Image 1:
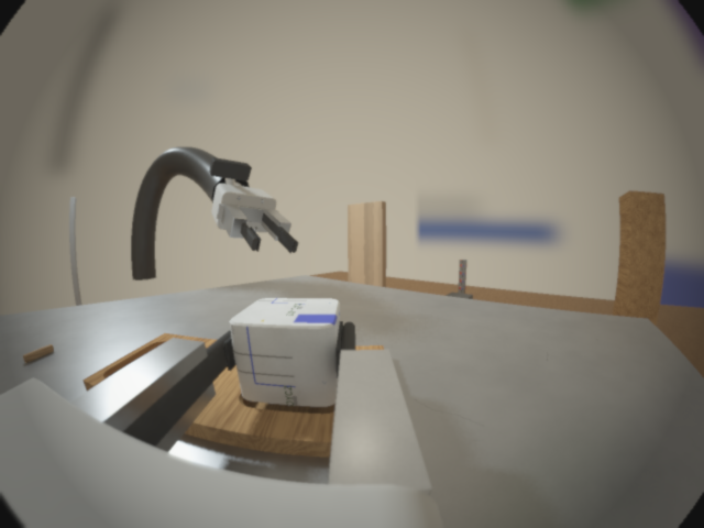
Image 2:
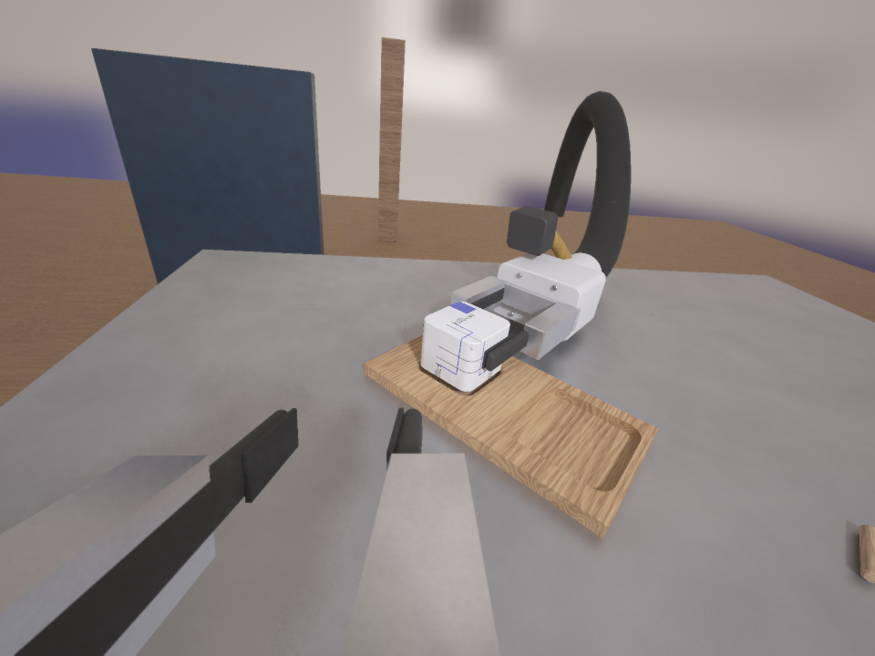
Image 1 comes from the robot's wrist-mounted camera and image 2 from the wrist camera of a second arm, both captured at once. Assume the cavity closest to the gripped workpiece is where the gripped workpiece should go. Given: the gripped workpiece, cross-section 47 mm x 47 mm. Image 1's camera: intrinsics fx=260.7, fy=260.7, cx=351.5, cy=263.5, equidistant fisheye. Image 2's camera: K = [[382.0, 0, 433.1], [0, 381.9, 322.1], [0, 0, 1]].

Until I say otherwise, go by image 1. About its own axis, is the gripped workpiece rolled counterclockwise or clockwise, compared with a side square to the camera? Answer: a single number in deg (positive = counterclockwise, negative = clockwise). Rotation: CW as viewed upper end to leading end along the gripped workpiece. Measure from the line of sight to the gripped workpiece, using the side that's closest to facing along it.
-14

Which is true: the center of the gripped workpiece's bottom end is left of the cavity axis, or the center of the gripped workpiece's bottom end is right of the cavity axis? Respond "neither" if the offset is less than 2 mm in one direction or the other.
neither
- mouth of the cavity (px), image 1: x=296, y=382
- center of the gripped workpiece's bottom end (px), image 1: x=295, y=380
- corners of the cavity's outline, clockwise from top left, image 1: x=266, y=360, x=343, y=363, x=339, y=412, x=237, y=403
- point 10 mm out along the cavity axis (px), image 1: x=294, y=366
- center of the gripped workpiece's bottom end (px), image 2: x=460, y=366
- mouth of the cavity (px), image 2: x=460, y=367
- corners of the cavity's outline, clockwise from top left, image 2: x=415, y=365, x=455, y=343, x=504, y=368, x=466, y=397
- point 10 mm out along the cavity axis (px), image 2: x=462, y=356
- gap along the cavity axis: 1.3 mm
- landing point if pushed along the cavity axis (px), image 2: x=460, y=367
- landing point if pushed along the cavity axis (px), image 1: x=295, y=382
